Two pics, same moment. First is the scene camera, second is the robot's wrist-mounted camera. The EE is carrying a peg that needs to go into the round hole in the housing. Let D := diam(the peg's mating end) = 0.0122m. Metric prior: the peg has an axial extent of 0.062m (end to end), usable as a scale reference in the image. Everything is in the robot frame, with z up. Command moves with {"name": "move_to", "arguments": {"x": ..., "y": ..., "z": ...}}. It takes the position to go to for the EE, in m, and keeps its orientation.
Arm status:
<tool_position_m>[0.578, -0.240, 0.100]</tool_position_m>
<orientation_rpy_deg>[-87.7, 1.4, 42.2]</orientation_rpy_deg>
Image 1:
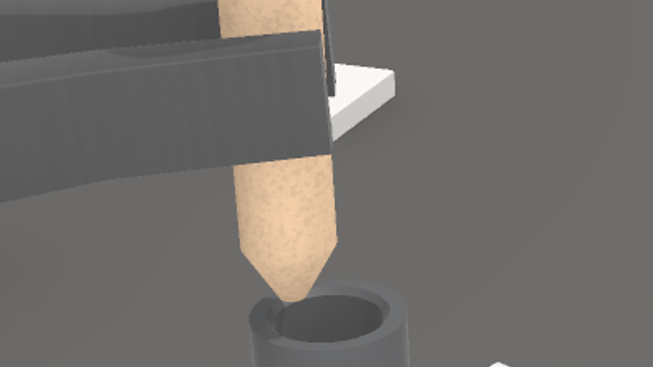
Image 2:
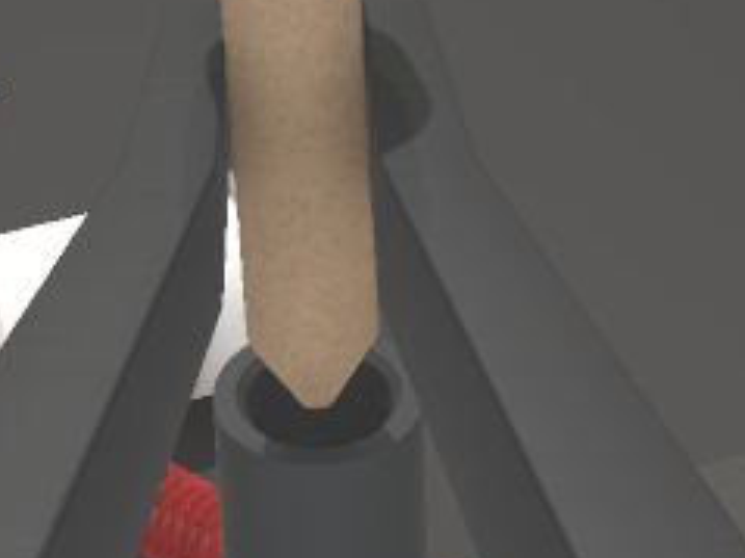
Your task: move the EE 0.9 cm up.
{"name": "move_to", "arguments": {"x": 0.578, "y": -0.240, "z": 0.109}}

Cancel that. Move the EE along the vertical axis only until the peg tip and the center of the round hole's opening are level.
{"name": "move_to", "arguments": {"x": 0.578, "y": -0.240, "z": 0.097}}

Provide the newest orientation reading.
[-87.7, 1.4, 42.2]
